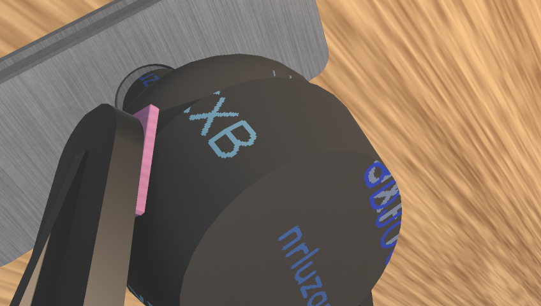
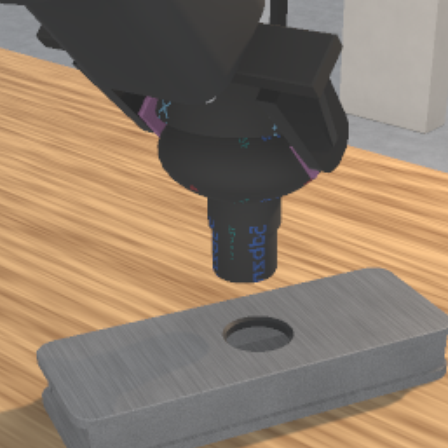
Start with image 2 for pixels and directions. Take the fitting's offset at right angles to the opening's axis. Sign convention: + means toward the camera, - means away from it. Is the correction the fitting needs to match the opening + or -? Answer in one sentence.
The correction is +.

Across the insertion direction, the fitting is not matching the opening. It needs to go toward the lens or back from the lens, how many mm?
Toward the lens, 7.1 mm.

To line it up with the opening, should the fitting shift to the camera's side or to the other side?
the camera's side

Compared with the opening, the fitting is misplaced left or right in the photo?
Left

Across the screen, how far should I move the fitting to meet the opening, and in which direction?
4.2 mm to the right
